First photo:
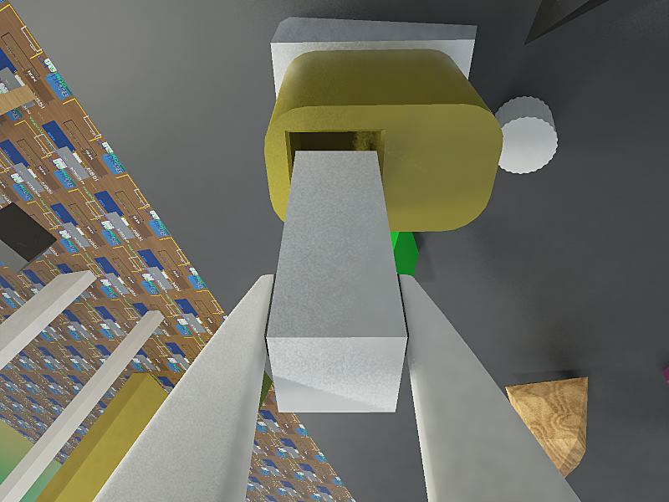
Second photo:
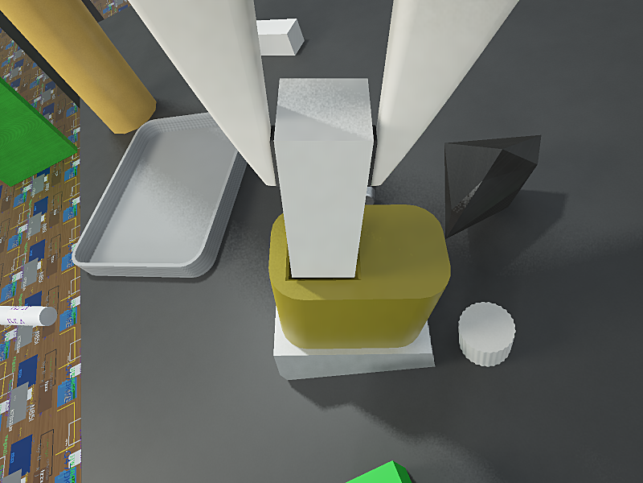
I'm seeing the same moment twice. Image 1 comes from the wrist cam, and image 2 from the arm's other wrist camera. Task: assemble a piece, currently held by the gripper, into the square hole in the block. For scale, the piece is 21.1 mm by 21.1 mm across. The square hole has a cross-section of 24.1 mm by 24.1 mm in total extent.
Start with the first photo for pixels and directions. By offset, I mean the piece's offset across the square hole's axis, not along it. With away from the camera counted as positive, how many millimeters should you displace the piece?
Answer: -2.4 mm

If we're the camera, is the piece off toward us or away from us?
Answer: away from us
